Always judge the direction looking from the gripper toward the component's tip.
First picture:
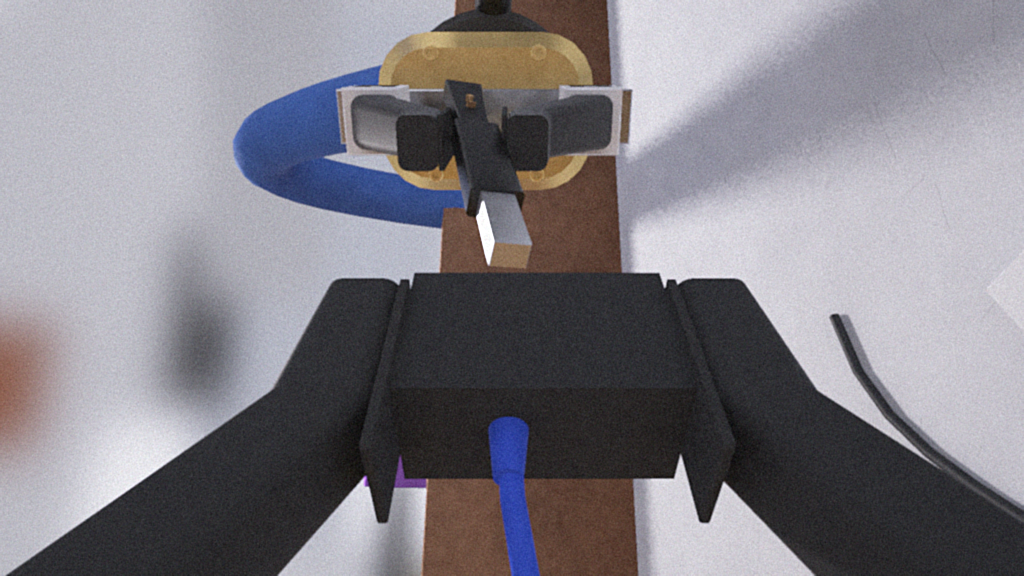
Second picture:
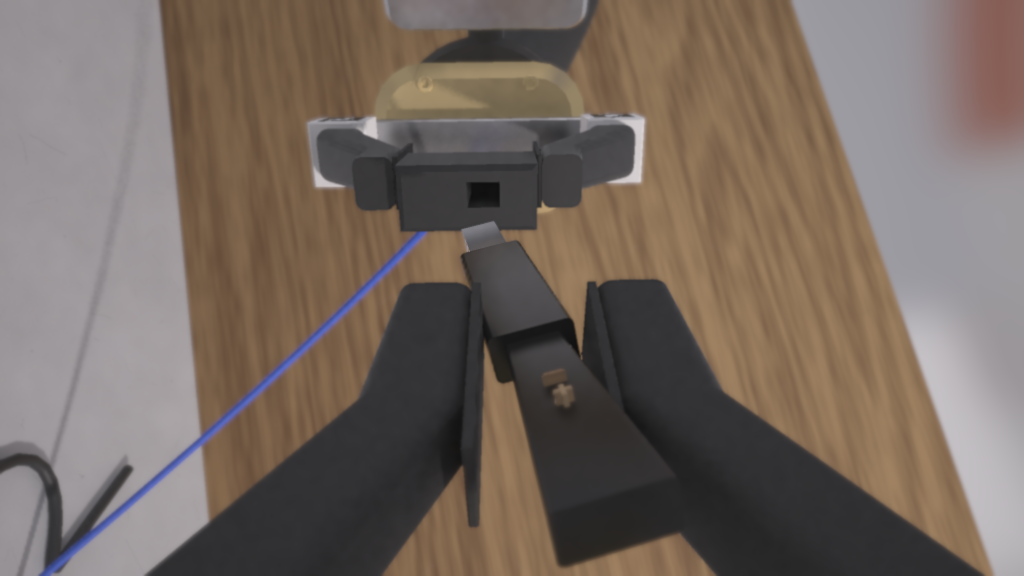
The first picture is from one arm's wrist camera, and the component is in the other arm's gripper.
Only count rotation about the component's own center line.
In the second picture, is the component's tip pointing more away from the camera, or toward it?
away

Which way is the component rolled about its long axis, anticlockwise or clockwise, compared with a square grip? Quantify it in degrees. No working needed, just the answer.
11.2° anticlockwise

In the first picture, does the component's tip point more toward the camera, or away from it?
toward
